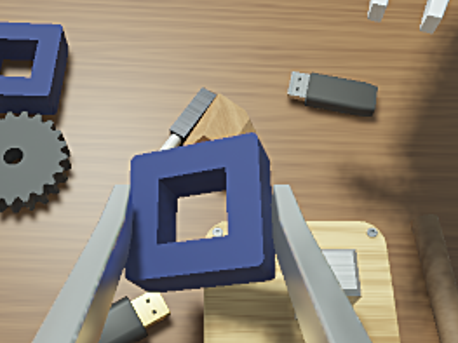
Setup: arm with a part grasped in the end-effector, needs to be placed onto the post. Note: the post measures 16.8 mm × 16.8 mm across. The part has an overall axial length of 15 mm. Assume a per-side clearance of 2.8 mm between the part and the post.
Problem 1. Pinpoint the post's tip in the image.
(334, 270)
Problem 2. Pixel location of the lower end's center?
(208, 224)
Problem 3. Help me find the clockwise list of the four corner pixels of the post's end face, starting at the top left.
(313, 251), (352, 251), (357, 289), (316, 289)
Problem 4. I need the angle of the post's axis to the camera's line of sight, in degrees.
22.9°
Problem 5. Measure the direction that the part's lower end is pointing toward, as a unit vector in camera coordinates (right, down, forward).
[0.35, 0.37, 0.86]
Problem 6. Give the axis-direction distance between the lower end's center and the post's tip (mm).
7.8 mm
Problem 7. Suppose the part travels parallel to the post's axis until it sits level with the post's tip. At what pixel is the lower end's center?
(208, 233)
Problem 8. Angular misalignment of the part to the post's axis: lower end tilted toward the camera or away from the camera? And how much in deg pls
away, 7.6°
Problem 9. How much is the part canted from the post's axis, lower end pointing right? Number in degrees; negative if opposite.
18.9
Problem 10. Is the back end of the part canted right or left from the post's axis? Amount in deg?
left, 18.9°
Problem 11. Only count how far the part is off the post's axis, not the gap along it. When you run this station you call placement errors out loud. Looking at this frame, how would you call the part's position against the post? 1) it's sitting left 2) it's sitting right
1
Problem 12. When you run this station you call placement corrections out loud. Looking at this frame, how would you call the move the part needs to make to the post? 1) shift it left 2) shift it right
2
